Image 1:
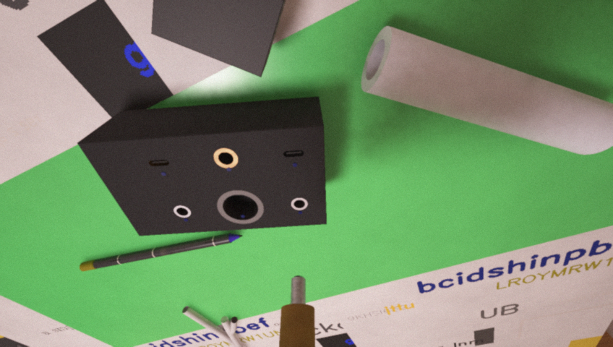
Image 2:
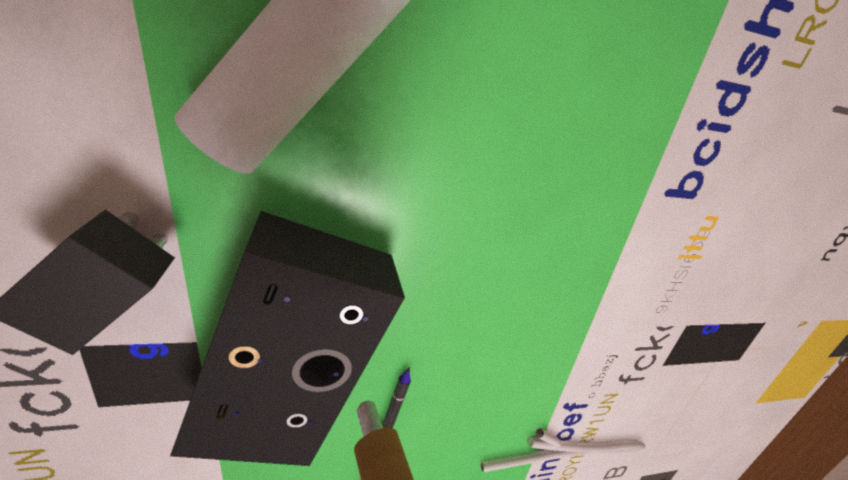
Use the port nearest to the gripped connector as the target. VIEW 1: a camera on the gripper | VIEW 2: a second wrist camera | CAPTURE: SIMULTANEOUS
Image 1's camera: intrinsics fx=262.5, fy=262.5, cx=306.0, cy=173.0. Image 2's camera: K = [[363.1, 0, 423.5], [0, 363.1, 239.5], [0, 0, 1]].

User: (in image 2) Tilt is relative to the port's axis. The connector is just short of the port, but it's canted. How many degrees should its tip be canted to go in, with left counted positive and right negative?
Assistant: -9°
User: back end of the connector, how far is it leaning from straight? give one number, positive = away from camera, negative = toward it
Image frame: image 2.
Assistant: +7°
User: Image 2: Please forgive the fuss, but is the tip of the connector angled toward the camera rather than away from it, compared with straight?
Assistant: Yes
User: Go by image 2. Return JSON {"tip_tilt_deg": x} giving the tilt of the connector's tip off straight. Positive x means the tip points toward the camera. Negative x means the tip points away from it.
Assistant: {"tip_tilt_deg": 7}
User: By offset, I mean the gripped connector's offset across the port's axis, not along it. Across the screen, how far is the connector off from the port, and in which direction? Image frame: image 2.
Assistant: 1.5 mm to the right
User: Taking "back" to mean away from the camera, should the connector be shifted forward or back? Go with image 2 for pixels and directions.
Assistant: forward
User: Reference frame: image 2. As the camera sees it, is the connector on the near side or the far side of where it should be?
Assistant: the far side
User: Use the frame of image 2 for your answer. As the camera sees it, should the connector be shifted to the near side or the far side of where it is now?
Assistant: the near side
